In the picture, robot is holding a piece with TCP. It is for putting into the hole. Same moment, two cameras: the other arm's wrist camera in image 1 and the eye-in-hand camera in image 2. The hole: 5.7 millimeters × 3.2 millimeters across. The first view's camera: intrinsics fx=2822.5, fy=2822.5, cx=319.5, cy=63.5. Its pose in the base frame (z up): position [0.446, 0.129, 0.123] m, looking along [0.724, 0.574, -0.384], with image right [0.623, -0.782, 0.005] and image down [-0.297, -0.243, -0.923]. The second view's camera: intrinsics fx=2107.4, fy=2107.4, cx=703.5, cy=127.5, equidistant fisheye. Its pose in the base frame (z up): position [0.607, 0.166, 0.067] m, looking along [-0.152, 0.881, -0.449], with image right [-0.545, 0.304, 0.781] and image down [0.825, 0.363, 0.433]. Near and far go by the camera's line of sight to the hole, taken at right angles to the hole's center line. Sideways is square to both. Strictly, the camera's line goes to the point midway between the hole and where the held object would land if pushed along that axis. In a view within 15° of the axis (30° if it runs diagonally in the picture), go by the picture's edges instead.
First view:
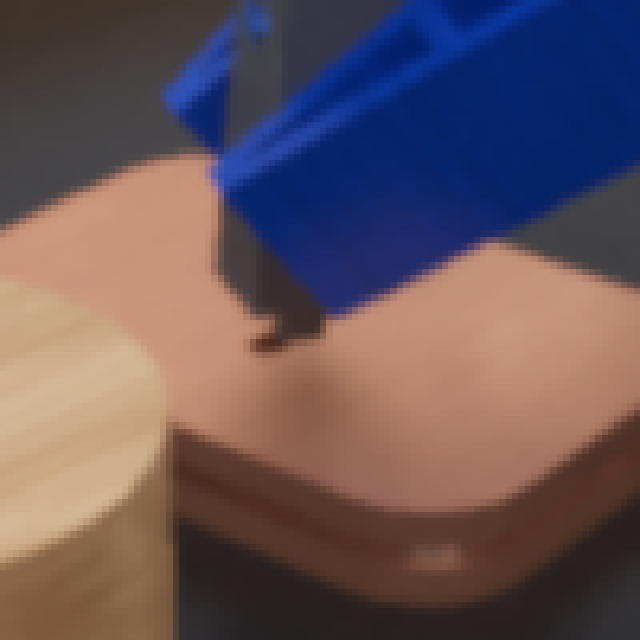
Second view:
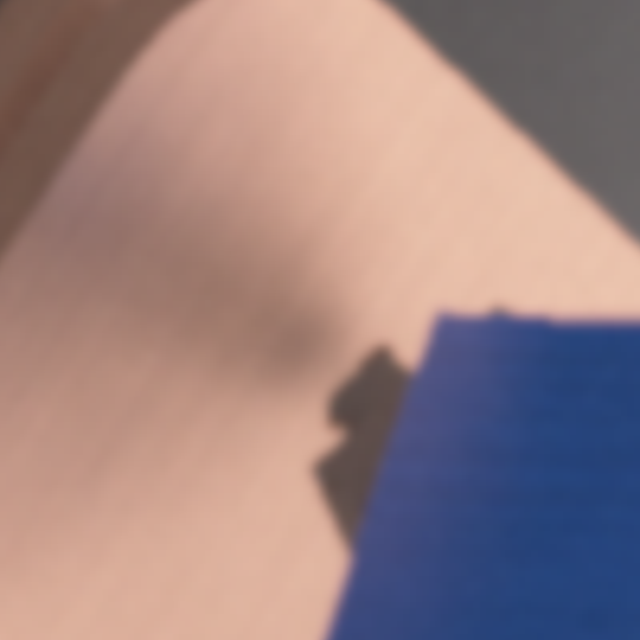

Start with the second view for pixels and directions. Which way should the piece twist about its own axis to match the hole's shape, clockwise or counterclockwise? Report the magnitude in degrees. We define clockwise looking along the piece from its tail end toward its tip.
Hard to tell from this view: probably between 1 deg clockwise and 30 deg counterclockwise. I'd look again from closer, or from another side.

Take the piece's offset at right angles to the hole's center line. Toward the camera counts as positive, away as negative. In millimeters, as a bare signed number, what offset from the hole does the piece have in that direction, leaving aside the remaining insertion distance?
2.7

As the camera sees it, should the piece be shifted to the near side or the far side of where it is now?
the far side

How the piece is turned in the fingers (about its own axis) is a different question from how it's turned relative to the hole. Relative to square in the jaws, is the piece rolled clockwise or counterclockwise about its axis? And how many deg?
Can't tell exactly from this view: somewhere between 11 deg clockwise and 21 deg counterclockwise. A closer look or another angle would help.

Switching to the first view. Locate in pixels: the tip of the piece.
[298, 334]

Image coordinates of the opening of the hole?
[275, 339]

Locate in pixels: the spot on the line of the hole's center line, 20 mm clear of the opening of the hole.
[275, 126]

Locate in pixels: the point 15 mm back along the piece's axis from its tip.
[315, 180]

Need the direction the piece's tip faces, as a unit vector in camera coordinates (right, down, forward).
[-0.10, 0.89, 0.44]

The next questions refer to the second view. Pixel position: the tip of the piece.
[359, 386]

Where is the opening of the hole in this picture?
[360, 388]

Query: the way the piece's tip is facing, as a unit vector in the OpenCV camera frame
[-0.74, -0.39, 0.55]

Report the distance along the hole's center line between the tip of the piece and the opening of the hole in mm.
1.5 mm

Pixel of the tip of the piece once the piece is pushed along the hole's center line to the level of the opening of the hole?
[339, 373]

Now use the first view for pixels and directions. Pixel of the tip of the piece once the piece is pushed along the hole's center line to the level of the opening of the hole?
[298, 349]
